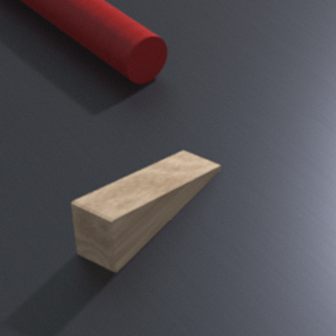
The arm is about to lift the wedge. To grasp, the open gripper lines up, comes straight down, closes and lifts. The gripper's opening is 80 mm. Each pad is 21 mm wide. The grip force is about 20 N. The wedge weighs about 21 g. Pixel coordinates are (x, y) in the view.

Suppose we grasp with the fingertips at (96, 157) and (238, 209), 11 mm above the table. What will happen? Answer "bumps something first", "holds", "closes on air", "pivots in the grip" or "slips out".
holds
